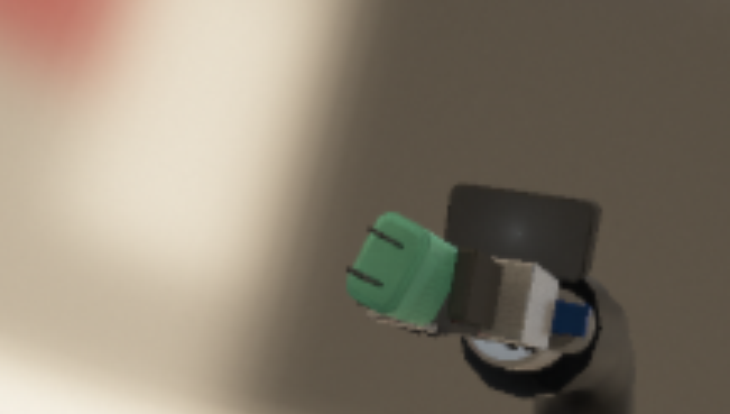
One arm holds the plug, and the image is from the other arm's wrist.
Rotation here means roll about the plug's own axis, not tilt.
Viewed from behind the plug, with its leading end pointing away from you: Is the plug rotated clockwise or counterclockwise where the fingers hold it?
Counterclockwise
